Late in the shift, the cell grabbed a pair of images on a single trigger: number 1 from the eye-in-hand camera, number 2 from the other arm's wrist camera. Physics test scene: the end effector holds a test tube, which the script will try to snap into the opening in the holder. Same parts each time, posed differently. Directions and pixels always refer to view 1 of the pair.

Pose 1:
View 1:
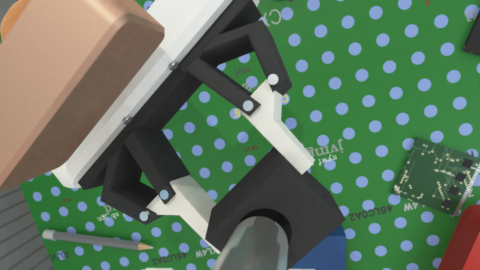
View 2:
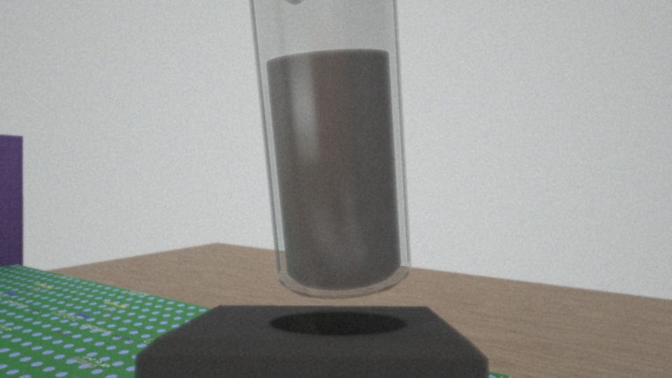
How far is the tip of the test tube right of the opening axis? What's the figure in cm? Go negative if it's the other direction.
-0.19

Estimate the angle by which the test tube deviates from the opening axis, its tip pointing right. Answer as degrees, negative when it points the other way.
7

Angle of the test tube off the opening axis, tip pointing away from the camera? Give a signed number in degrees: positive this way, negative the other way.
14

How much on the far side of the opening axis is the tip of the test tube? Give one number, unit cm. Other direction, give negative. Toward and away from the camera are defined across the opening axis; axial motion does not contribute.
-0.05

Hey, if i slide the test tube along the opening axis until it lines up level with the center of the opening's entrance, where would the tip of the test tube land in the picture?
(259, 232)

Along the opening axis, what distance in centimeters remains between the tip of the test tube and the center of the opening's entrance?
0.76 cm

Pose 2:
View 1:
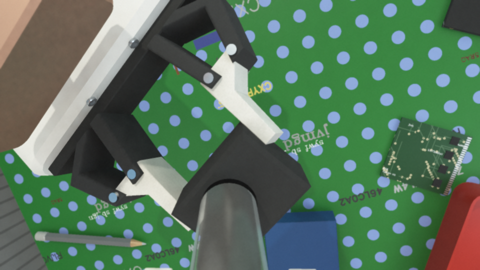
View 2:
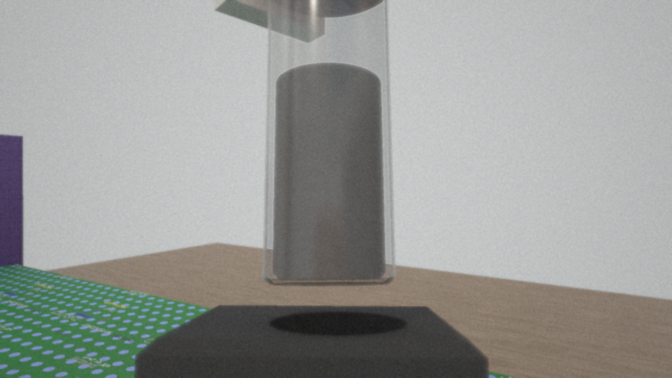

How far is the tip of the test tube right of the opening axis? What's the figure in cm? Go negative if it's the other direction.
-0.03

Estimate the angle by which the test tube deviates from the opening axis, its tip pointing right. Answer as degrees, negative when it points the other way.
-3

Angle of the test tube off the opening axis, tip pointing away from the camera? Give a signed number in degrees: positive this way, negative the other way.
-2

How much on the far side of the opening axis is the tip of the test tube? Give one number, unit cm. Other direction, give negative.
-0.19

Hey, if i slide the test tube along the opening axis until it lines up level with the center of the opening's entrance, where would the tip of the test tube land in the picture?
(229, 200)

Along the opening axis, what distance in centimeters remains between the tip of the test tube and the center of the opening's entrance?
0.62 cm

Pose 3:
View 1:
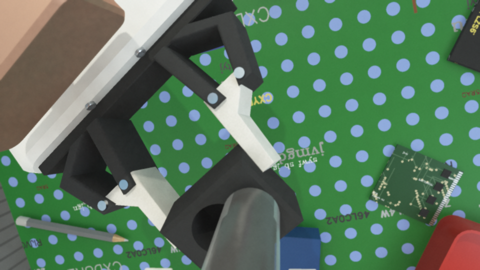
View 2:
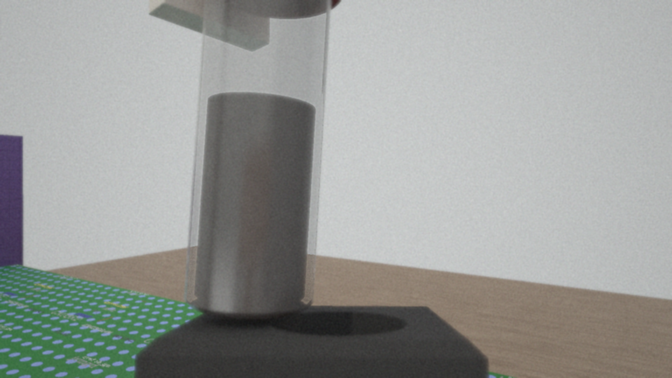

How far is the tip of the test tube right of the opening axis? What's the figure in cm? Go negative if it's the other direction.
1.16

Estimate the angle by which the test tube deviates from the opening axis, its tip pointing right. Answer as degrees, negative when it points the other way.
5

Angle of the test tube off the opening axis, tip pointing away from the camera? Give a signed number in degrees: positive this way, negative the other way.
0

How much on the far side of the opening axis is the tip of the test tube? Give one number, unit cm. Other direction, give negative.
-0.96

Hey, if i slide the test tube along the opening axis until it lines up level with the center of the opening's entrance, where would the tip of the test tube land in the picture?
(251, 209)

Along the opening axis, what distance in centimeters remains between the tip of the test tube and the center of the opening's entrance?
0.24 cm

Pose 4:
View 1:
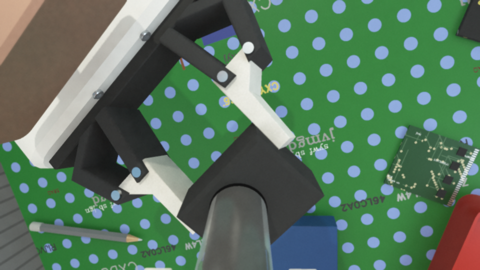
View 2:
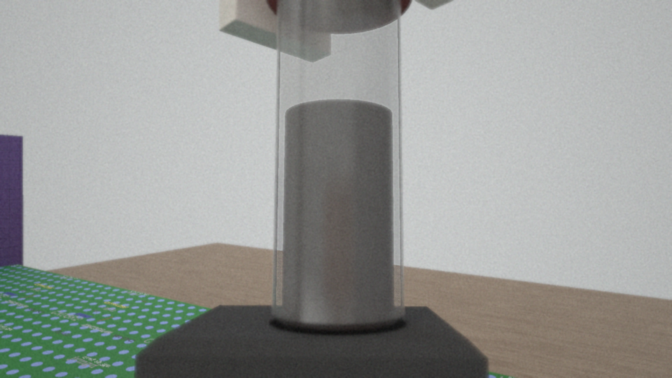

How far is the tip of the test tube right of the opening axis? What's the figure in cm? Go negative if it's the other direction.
0.00

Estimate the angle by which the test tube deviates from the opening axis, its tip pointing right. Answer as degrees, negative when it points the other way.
0

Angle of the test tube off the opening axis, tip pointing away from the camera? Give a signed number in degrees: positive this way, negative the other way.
0

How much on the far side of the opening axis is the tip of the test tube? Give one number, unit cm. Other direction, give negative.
0.00

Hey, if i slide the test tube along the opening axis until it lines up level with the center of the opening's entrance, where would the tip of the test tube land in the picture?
(238, 210)

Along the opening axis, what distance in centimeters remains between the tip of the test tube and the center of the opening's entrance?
0.06 cm
